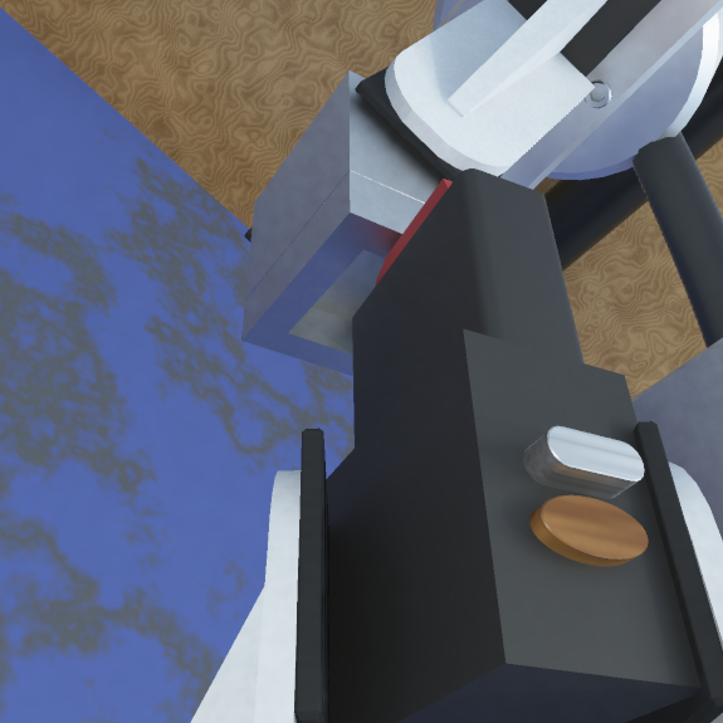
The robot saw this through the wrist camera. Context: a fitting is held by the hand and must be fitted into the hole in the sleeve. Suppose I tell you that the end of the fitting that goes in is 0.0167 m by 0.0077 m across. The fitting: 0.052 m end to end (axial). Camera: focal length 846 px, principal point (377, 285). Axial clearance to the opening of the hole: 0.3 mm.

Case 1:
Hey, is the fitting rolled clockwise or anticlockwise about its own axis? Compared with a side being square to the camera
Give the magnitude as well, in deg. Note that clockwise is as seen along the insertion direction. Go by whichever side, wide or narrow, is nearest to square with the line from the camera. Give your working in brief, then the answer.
Across its tip, its midline runs from (413, 219) to (460, 235)
Square to the camera, that would run from (409, 230) to (464, 224)
So it's rolled about 34° clockwise
Answer: clockwise, 34°

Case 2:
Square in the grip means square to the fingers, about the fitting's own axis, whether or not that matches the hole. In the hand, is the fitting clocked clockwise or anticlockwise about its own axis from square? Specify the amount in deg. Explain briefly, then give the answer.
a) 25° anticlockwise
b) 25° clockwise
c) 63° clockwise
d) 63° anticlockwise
Across its tip, its midline runs from (413, 219) to (460, 235)
Square in the fingers, that would run from (409, 227) to (464, 227)
So it's rolled about 25° clockwise
Answer: b

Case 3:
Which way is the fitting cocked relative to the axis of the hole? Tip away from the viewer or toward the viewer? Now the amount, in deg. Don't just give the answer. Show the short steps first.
If it were straight, the fitting would be seen about 47° from end-on
It's seen about 46° from end-on
Its back end leans 47 - 46 = 1° toward the viewer, so its tip points away from the viewer
Answer: away, 1°

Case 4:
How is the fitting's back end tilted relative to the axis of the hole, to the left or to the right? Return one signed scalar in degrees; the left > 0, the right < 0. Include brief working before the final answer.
Tip at (437, 227)
30 mm back along its center line: (464, 464)
If it were straight, that would be at (460, 468)
The difference has a component of 3.9 px to the right
At about 11.08 px/mm, that's 3.9 / 11.08 = 0.4 mm
Its back end leans asin(0.4 / 30) = 1° that way, so its tip points to the left
Answer: -1

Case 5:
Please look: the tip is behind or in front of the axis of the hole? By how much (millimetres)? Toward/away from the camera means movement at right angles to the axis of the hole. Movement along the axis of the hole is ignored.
in front, 14.2 mm

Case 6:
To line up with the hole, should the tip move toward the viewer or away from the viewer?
away

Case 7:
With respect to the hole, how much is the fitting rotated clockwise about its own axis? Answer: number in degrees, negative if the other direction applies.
-6

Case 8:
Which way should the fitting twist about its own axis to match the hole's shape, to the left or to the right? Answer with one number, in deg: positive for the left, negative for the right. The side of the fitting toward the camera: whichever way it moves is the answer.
-6
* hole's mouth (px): (358, 306)
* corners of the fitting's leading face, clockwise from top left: (443, 178), (492, 195), (432, 271), (385, 257)
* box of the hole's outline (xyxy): [288, 249, 433, 355]
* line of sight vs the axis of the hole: 52°
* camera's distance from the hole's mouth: 10.7 cm
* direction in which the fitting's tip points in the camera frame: [-0.04, -0.76, 0.65]
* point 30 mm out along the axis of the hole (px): (361, 533)
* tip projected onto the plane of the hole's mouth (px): (437, 225)
